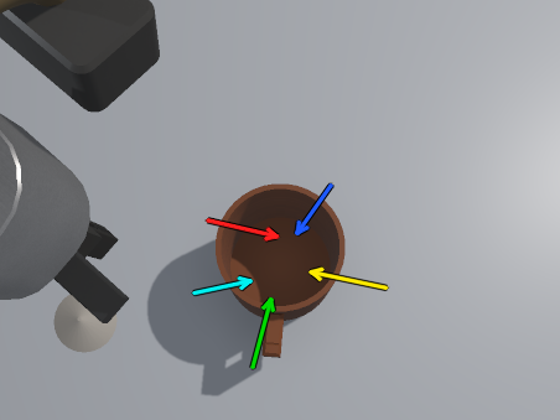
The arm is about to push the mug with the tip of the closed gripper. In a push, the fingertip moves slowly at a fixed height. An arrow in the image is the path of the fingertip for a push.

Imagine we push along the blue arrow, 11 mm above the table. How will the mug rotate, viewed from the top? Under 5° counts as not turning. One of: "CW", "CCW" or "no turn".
no turn
